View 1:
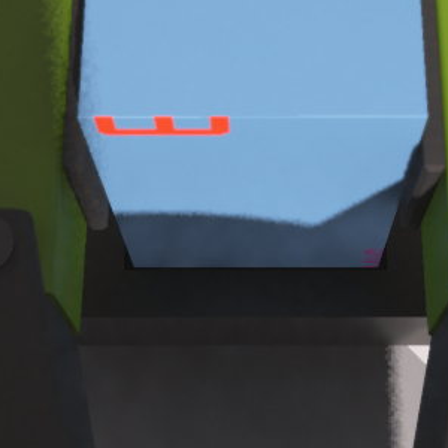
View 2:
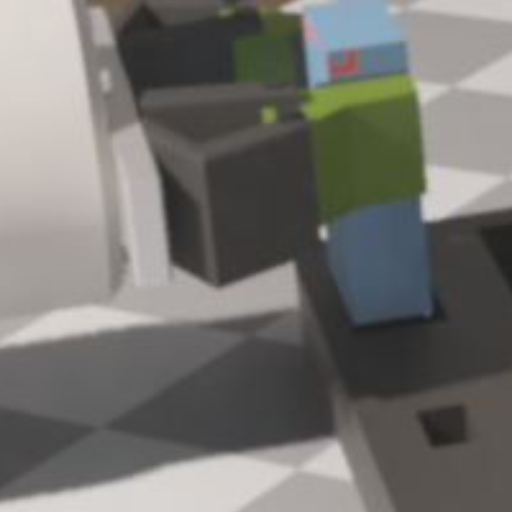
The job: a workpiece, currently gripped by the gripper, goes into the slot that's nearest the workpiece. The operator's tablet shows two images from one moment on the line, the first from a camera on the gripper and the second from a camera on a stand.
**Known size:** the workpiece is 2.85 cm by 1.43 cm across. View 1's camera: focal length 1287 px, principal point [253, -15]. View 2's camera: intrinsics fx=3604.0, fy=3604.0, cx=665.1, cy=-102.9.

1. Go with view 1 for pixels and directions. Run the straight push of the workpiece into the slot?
No. Shift the workpiece 1.3 mm away from the camera. Then slide it straight in.
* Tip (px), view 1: [255, 208]
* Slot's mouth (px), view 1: [255, 200]
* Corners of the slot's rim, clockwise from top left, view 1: [129, 133], [381, 133], [387, 270], [123, 270]
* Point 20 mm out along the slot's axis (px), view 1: [255, 147]
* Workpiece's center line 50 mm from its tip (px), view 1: [252, 42]
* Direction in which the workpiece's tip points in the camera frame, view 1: [0.01, 0.44, 0.90]
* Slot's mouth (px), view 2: [388, 295]
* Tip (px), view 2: [380, 290]
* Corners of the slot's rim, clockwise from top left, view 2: [328, 273], [418, 258], [449, 319], [355, 335]
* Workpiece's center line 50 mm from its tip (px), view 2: [353, 29]
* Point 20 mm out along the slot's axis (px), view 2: [377, 193]
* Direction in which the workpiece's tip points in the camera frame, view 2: [0.07, 0.96, 0.27]
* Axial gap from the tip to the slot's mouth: 1.3 mm
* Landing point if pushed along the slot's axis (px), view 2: [380, 297]
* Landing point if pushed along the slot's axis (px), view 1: [255, 211]
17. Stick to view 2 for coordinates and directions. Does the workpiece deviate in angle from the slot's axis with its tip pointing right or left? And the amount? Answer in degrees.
0 degrees
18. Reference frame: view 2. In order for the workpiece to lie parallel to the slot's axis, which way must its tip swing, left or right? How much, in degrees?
0 degrees
